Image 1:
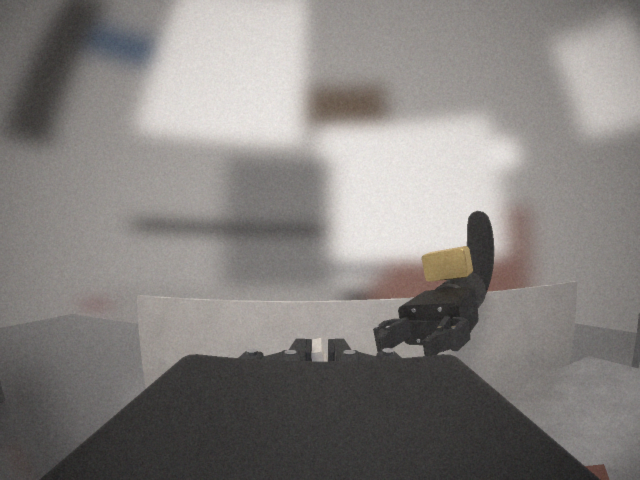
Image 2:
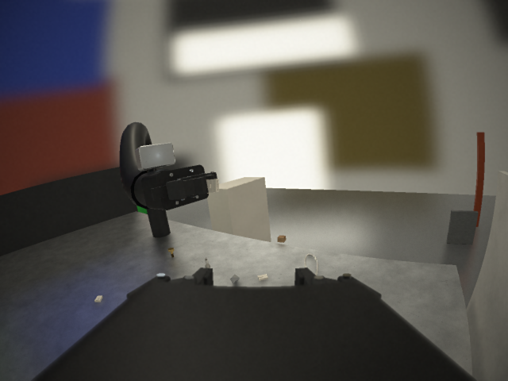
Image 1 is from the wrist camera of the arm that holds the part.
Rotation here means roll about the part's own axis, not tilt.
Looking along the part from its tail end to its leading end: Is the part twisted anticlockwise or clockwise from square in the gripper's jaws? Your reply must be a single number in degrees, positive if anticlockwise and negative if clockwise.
+12

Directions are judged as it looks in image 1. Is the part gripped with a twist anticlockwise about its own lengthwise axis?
yes
